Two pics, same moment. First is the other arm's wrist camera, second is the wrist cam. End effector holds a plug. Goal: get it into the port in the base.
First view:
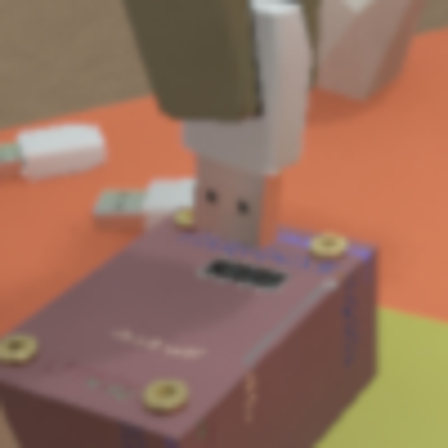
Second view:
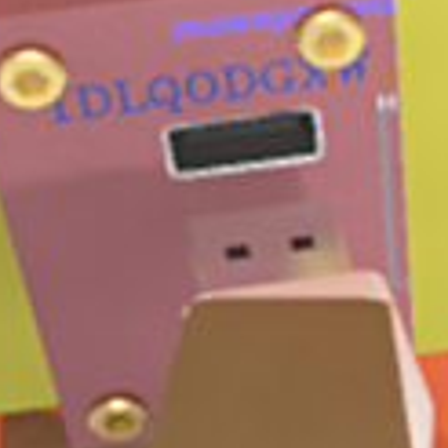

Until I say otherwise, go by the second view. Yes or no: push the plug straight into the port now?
No. Swing the plug's tail end 5.5 degrees left and 5.9 degrees away from the camera, pivoting on its tip. Roll it 4.5 degrees counterclockwise, as seen from its tail end. Move the plug 2.8 mm toward the camera. Then slide it straight in.
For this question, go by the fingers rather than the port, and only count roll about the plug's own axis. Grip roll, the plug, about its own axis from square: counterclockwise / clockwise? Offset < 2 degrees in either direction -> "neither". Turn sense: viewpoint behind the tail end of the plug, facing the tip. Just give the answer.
neither
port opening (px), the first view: [245, 274]
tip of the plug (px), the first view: [233, 234]
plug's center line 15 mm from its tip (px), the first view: [241, 133]
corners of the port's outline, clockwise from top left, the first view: [199, 273], [217, 258], [291, 274], [273, 290]
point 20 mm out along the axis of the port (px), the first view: [236, 147]
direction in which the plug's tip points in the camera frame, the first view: [-0.05, 0.88, 0.48]
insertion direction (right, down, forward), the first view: [0.09, 0.86, 0.50]
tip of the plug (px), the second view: [258, 227]
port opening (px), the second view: [243, 142]
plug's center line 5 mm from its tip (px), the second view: [269, 264]
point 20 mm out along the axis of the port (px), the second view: [265, 310]
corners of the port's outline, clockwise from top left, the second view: [166, 129], [314, 109], [319, 155], [174, 174]
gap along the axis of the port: 7.9 mm
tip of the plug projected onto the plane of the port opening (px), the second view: [250, 165]
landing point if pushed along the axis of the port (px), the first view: [236, 282]
